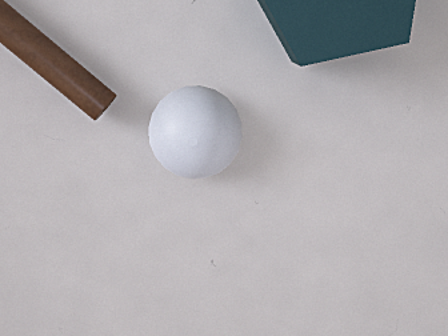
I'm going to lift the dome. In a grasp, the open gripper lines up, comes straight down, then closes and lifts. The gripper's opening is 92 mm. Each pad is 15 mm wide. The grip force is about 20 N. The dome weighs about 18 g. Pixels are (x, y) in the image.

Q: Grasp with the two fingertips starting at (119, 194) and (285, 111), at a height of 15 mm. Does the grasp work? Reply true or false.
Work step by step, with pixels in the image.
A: Way in: clear.
The fingers overlap it by 9 mm from their tips.
They meet a corner or a slope.
That's too steep for friction to hold.
Answer: false
